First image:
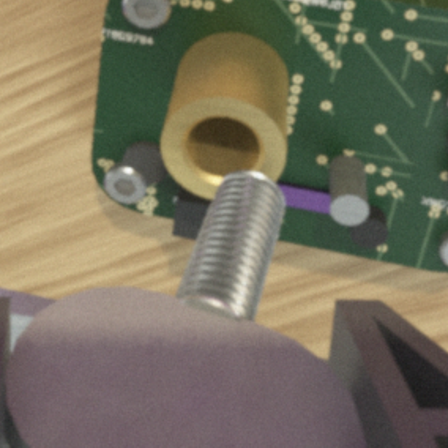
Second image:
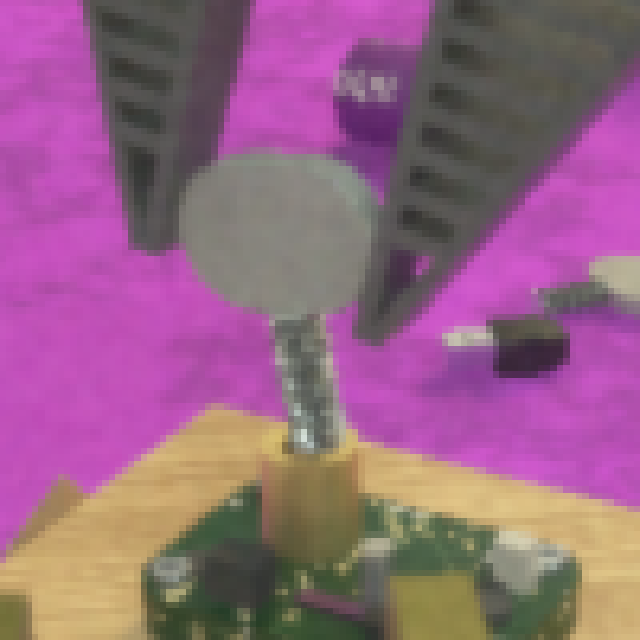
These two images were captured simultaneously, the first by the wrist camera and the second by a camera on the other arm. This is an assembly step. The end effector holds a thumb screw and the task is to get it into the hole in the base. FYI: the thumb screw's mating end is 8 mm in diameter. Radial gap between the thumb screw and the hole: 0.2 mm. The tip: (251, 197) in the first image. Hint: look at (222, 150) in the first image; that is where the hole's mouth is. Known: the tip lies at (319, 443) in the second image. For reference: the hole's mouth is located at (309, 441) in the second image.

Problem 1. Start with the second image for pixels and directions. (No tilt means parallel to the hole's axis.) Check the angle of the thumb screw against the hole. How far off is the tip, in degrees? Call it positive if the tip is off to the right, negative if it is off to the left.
+7.6°

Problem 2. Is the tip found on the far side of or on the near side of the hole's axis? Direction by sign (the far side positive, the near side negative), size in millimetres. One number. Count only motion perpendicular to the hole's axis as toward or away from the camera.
-5.4

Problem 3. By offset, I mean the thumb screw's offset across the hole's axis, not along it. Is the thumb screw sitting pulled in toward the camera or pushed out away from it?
Pulled in toward the camera, 5.4 mm.

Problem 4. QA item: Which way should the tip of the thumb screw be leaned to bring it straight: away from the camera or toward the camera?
The tip should be leaned 3.0° away from the camera.

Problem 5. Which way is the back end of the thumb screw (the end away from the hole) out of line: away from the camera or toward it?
Away from the camera

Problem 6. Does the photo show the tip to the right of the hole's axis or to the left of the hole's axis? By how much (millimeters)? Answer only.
1.4 mm right

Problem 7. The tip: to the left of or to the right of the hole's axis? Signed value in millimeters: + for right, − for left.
1.4

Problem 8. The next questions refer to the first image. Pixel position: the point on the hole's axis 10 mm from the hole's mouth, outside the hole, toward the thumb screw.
(214, 205)

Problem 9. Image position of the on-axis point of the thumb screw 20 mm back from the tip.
(209, 324)

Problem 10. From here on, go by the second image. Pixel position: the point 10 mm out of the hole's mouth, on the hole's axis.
(307, 378)

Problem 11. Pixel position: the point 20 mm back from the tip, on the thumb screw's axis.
(295, 309)

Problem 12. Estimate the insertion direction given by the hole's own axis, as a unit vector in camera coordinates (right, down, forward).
[0.03, 0.87, 0.50]

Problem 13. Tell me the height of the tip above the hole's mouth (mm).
2.5

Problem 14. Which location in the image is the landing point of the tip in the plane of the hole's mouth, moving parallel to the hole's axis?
(319, 459)

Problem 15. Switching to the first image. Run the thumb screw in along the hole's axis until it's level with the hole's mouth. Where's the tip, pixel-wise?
(252, 184)

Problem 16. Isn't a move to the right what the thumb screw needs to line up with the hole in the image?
No
